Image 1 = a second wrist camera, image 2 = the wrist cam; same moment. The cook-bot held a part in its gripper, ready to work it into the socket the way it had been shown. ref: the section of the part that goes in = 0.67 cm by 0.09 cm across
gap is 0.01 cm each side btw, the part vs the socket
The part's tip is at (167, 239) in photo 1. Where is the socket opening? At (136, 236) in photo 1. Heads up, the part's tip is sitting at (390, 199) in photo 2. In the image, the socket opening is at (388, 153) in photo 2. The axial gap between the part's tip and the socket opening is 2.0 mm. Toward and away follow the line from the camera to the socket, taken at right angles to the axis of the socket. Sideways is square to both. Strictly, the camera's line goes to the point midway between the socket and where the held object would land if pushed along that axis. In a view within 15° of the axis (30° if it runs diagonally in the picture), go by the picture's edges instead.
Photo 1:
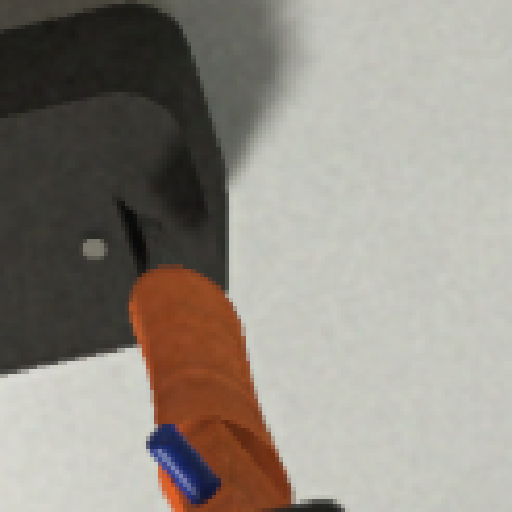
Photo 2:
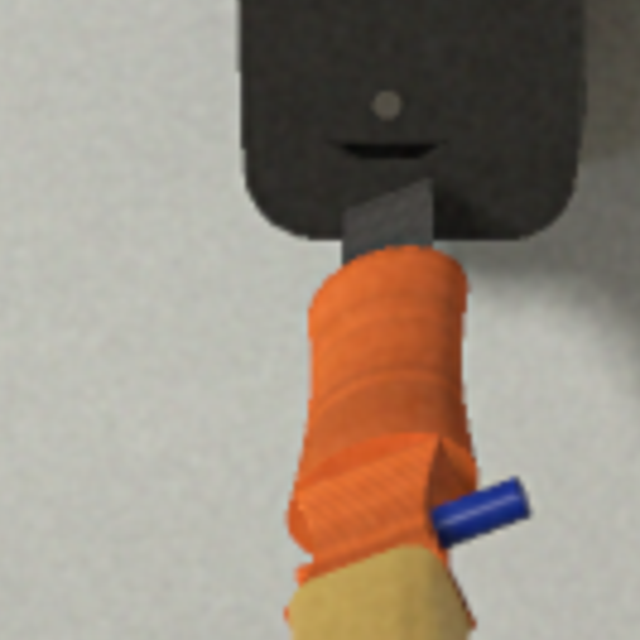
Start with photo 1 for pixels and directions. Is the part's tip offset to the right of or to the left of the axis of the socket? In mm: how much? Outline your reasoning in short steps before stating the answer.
Tip at (167, 239), socket at (136, 236)
Gap along the axis ≈ 2.0 mm
Pushed straight in, it lands at (167, 226)
Its miss has a component of 30.9 px to the right
Scale that way ≈ 11.81 px/mm
Offset = 30.9 / 11.81 = 2.6 mm
Final answer: 2.6 mm right
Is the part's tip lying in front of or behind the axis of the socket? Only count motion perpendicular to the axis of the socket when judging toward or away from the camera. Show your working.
Photo 1: tip at (167, 239), socket at (136, 236)
Photo 2: tip at (390, 199), socket at (388, 153)
Let g be the gap along the axis, d the offset away from photo 1's camera, and s the offset to the right in photo 1
s ≈ 2.6 mm
In photo 1 it looks 0.0 mm out along the axis: 0.53 g + 0.85 d - 0.01 s = 0.0
In photo 2 it looks 1.7 mm across the axis (right is positive): -0.98 d + 0.18 s = 1.7
Solving: g = 2.1 mm, d = -1.3 mm
Final answer: in front
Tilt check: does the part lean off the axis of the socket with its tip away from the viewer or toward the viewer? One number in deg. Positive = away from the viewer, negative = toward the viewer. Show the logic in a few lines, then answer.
Tip at (167, 239)
30 mm back along its center line: (210, 418)
If it were straight, that would be at (154, 478)
The difference has a component of 58.1 px toward the viewer
At about 12.01 px/mm, that's 58.1 / 12.01 = 4.8 mm
Its rear end leans asin(4.8 / 30) = 9° that way, so its tip points away from the viewer
Final answer: 9
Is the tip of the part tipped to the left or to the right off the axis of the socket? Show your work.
Tip at (167, 239)
30 mm back along its center line: (210, 418)
If it were straight, that would be at (154, 478)
The difference has a component of 51.1 px to the right
At about 14.8 px/mm, that's 51.1 / 14.8 = 3.5 mm
Its rear end leans asin(3.5 / 30) = 7° that way, so its tip points to the left
Final answer: left
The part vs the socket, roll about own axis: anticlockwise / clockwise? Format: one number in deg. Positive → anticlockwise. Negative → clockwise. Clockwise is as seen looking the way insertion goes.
21
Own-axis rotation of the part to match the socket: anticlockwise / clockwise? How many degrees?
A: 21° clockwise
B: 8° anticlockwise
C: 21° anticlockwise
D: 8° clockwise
A
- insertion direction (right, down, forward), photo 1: [0.01, -0.42, 0.91]
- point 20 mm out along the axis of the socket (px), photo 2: (346, 230)
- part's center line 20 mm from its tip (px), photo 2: (387, 333)
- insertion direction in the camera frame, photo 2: [0.07, -0.11, 0.99]
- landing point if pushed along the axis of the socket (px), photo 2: (393, 191)
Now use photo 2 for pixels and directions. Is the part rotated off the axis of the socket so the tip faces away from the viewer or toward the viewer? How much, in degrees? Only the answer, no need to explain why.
5° toward
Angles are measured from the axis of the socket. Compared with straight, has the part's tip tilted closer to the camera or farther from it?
Closer to the camera.
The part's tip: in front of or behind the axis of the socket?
behind
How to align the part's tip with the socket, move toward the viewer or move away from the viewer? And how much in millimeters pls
2.4 mm toward
